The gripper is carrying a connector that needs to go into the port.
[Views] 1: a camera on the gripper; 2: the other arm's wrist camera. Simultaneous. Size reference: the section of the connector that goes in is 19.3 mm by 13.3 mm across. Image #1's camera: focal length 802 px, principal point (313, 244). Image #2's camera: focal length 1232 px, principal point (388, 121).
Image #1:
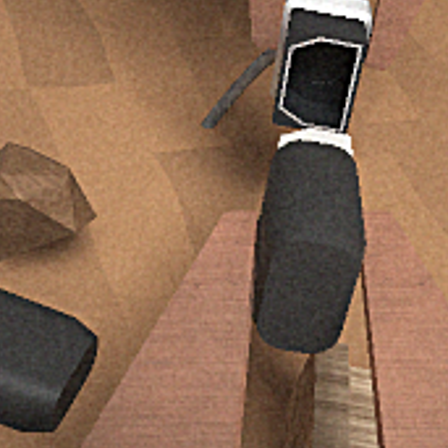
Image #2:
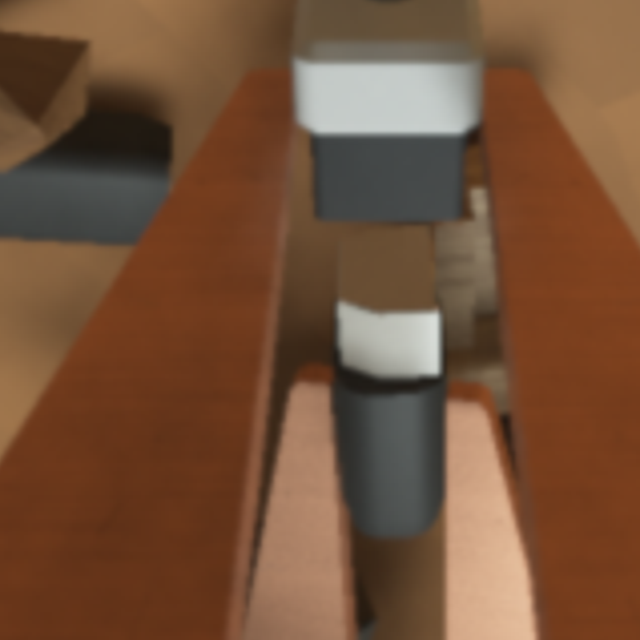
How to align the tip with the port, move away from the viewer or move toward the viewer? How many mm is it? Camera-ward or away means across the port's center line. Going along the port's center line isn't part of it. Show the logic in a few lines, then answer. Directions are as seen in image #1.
Image #1: tip at (306, 172), port at (318, 84)
Image #2: tip at (386, 267), port at (388, 158)
Let g be the gap along the axis, d the offset away from image #1's camera, and s the offset to the right in image #1
s ≈ -1.2 mm
In image #1 it looks 17.3 mm out along the axis: 0.42 g + 0.91 d + 0.01 s = 17.3
In image #2 it looks 15.1 mm out along the axis: 0.79 g - 0.61 d + 0.08 s = 15.1
Solving: g = 25.0 mm, d = 7.5 mm
Final answer: 7.5 mm toward
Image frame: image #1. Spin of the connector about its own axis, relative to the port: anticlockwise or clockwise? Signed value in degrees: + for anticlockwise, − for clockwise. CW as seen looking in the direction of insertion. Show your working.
Across its tip, its midline runs from (273, 166) to (338, 178)
Matched to the port, that would run from (273, 167) to (338, 177)
So it's rolled about 2° clockwise
Final answer: -2
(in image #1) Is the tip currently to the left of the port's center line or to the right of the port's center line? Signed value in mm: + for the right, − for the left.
-1.2
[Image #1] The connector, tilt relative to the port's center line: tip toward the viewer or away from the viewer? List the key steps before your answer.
Tip at (306, 172)
30 mm back along its center line: (306, 254)
If it were straight, that would be at (299, 263)
The difference has a component of 9.9 px toward the viewer
At about 4.74 px/mm, that's 9.9 / 4.74 = 2.1 mm
Its rear end leans asin(2.1 / 30) = 4° that way, so its tip points away from the viewer
Final answer: away
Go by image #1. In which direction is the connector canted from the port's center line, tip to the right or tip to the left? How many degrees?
2° left
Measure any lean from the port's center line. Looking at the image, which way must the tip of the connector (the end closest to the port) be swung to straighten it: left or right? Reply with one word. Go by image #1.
right
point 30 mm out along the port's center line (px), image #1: (314, 152)
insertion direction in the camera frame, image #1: [0.03, -0.59, 0.81]
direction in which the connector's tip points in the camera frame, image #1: [-0.01, -0.53, 0.85]
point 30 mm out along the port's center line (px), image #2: (388, 333)
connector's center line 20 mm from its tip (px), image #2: (390, 374)
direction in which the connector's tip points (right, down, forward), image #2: [-0.03, -0.85, -0.53]
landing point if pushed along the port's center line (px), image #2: (386, 121)
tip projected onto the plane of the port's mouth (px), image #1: (310, 115)
